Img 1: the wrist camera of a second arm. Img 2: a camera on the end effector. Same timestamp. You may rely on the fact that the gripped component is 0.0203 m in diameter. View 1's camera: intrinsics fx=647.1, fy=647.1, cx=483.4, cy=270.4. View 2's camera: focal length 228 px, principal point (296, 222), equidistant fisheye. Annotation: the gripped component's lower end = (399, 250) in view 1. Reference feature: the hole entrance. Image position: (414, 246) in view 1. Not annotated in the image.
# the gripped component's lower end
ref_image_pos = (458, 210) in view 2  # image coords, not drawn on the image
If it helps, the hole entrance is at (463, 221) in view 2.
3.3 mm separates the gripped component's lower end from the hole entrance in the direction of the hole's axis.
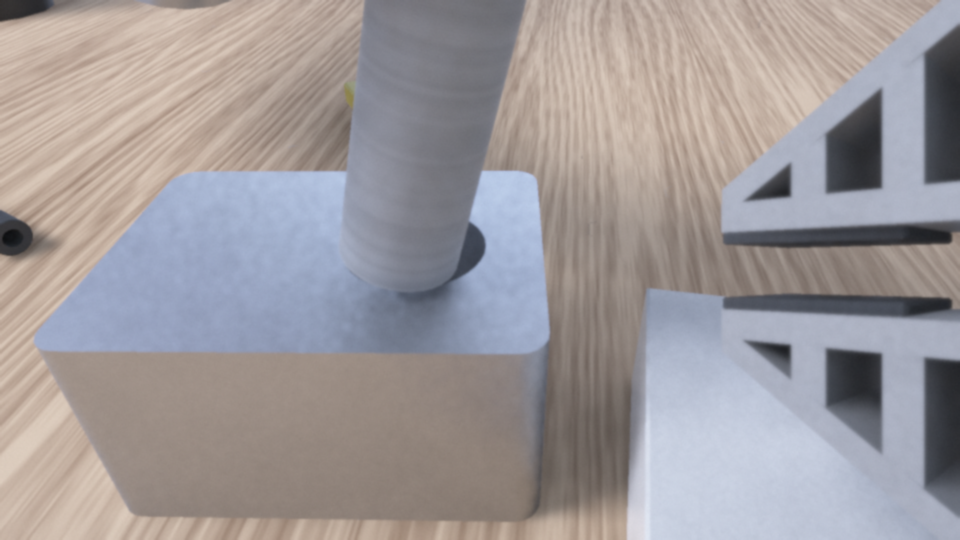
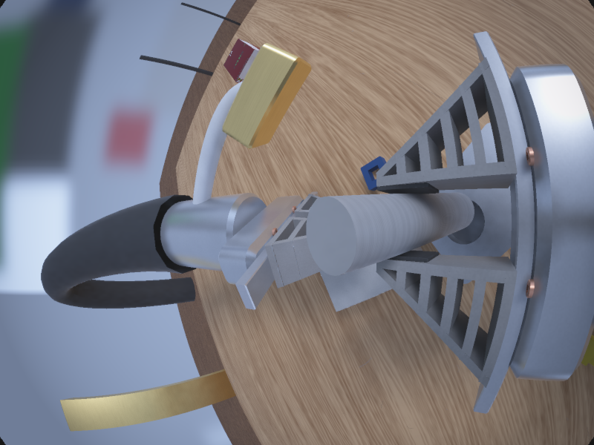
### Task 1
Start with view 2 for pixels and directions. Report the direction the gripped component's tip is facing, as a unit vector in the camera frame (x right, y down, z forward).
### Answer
[0.86, -0.11, 0.50]
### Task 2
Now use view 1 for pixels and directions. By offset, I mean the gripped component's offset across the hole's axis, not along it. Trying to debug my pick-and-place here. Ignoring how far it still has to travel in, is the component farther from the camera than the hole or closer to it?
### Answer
Closer
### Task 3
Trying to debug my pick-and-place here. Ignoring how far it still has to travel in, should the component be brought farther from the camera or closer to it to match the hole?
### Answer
Farther
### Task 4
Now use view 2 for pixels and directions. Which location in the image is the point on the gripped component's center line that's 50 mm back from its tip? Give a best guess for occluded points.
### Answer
(416, 219)
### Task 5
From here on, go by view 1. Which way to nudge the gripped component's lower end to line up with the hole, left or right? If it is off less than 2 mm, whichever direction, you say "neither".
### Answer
right
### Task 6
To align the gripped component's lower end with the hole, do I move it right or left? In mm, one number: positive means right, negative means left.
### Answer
+2.7
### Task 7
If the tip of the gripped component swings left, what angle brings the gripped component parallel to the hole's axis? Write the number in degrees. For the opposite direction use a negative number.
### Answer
-13
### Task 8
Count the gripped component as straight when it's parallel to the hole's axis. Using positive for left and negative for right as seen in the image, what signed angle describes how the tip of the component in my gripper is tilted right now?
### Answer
13°
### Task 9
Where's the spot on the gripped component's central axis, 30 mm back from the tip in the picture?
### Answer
(429, 87)
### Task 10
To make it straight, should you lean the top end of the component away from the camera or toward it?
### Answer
away
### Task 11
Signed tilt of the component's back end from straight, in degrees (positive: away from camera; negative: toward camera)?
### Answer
-7°
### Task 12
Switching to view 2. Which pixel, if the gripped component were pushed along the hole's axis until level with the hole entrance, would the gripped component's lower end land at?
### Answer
(458, 211)
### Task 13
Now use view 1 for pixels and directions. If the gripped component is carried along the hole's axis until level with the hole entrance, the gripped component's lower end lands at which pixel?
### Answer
(401, 266)
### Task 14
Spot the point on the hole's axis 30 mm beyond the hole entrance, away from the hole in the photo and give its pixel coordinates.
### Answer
(399, 83)
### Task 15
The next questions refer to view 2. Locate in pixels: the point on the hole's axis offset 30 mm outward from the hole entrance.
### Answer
(458, 221)
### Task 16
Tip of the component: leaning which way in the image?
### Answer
Right
